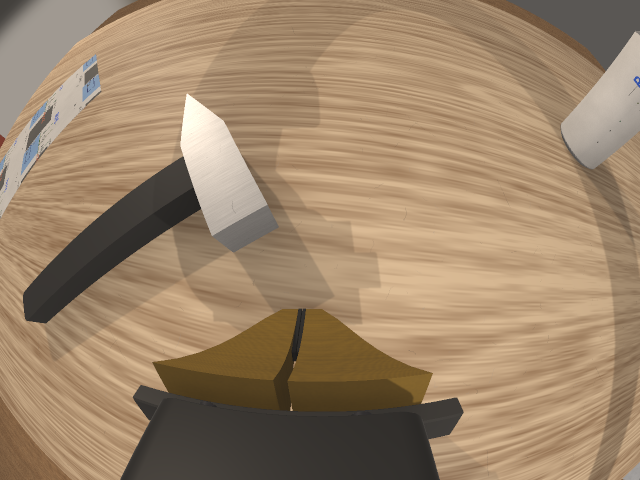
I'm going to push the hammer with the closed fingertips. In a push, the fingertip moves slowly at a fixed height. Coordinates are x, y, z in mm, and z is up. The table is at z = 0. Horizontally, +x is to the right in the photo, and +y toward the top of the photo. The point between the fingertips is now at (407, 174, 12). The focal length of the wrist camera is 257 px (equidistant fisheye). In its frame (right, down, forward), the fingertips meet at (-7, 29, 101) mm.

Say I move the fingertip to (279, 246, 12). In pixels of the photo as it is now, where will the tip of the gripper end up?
(112, 181)

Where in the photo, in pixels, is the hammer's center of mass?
(201, 177)

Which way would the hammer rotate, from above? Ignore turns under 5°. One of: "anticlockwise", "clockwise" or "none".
clockwise
